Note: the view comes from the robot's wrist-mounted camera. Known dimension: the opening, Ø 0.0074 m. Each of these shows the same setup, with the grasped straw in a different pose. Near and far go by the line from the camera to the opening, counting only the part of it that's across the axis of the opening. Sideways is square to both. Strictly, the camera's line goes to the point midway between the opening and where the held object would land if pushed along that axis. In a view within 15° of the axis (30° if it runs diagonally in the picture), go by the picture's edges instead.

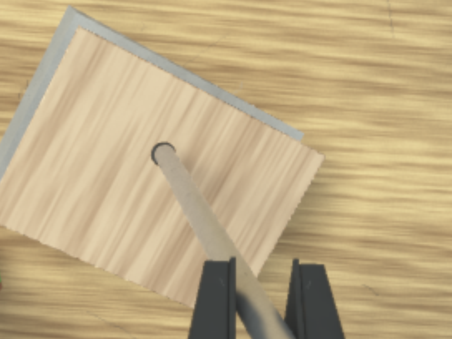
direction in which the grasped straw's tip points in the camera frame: [-0.22, -0.28, 0.94]

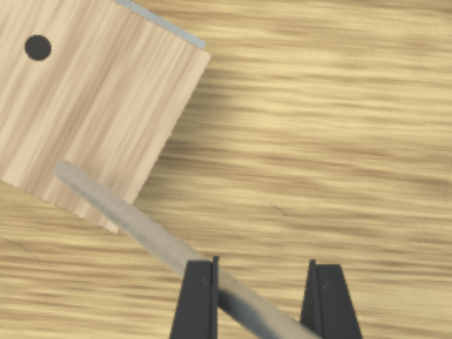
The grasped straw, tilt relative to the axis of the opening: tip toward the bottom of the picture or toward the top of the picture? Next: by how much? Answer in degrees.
1° down
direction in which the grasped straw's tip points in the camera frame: [-0.46, -0.23, 0.86]

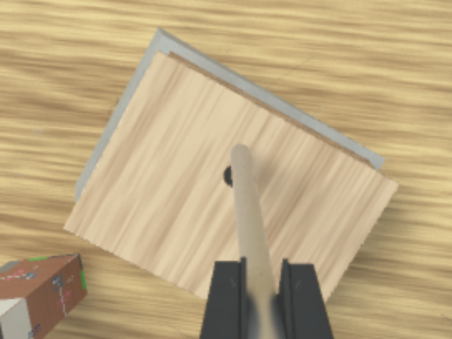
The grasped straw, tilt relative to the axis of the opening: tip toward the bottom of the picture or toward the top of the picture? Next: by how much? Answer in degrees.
0°
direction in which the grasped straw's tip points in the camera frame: [-0.03, -0.28, 0.96]

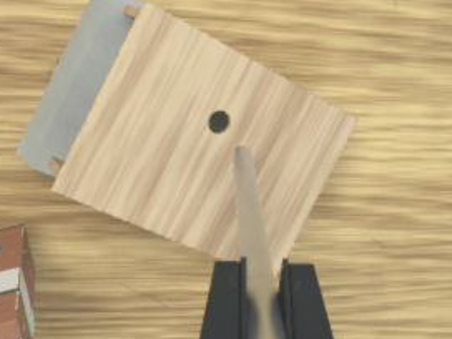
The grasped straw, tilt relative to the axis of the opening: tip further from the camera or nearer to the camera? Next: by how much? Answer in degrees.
19° further
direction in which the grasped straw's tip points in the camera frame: [-0.02, -0.28, 0.96]

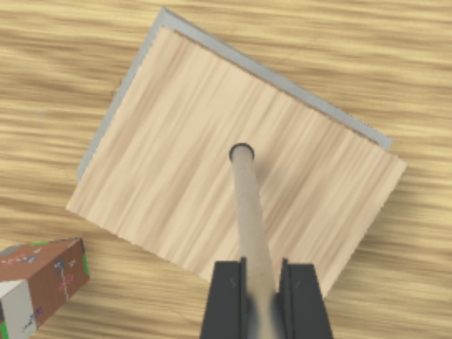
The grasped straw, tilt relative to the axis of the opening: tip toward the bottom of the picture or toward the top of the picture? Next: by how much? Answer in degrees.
0°
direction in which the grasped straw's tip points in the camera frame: [-0.02, -0.28, 0.96]
